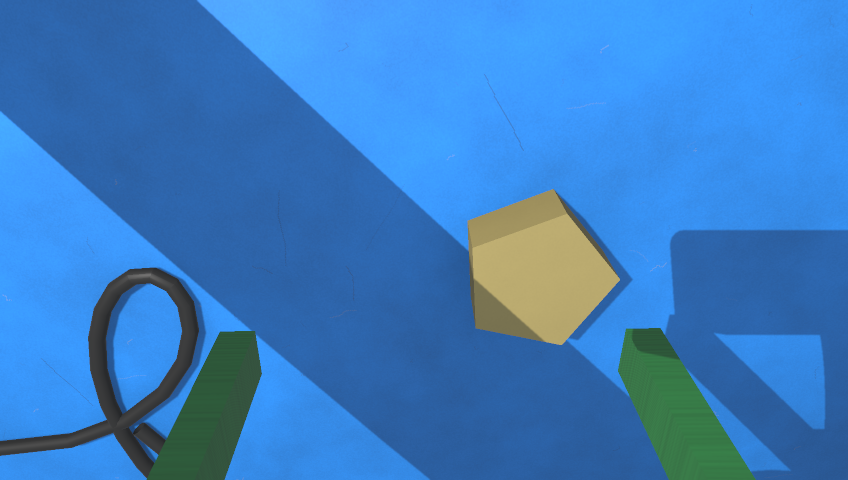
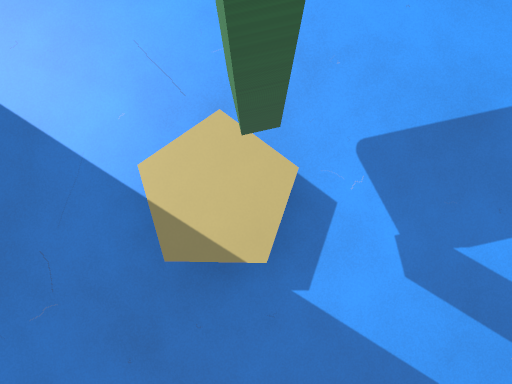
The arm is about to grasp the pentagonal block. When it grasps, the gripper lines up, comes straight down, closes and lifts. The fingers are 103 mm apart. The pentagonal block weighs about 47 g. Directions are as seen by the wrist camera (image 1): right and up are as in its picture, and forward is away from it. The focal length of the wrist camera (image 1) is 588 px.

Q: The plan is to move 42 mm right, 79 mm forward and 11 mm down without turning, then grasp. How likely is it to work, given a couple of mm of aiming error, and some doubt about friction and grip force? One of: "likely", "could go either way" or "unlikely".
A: unlikely

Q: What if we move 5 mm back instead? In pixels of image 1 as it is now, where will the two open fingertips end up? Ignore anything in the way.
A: [254, 354] and [626, 351]

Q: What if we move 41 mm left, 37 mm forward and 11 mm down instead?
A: [170, 363] and [468, 361]

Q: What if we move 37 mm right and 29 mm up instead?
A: [388, 248] and [749, 246]
